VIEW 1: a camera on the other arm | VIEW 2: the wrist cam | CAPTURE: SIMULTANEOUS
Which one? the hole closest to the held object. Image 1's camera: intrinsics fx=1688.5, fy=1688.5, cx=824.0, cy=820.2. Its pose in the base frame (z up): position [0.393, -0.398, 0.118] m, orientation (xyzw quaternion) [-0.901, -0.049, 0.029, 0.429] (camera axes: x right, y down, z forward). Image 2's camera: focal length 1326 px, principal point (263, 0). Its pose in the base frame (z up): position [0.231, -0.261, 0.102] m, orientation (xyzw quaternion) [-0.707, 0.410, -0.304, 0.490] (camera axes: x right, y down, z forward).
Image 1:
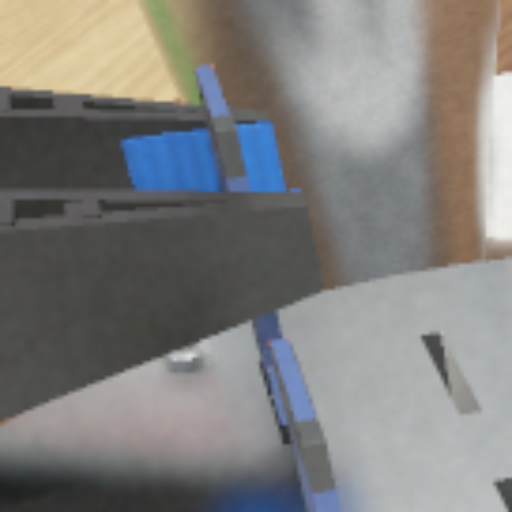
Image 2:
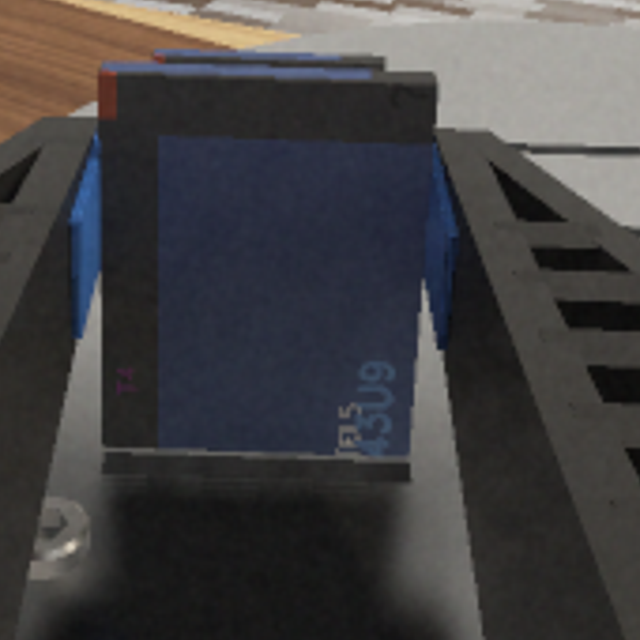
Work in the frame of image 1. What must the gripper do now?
It's lined up and straight, so guide it straight in.
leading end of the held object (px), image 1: (278, 382)
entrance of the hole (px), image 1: (281, 399)
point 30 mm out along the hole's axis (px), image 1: (221, 136)
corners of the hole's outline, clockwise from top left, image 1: (257, 360), (279, 357), (307, 441), (283, 445)
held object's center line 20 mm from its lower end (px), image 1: (239, 210)
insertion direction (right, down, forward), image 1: [0.01, 0.78, 0.63]
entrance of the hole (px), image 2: (256, 467)
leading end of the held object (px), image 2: (255, 445)
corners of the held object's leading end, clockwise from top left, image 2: (106, 431), (406, 442), (408, 459), (102, 448)
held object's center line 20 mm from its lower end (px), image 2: (263, 221)
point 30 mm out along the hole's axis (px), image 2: (267, 124)
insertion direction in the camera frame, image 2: [-0.03, 0.94, 0.34]
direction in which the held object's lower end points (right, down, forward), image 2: [-0.03, 0.94, 0.33]
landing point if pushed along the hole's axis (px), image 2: (255, 467)
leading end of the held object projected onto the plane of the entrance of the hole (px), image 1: (281, 398)

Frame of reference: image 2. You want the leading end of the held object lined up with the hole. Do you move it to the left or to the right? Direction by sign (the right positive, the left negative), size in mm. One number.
0.1

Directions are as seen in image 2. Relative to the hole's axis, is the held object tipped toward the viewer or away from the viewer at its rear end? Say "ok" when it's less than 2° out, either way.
ok
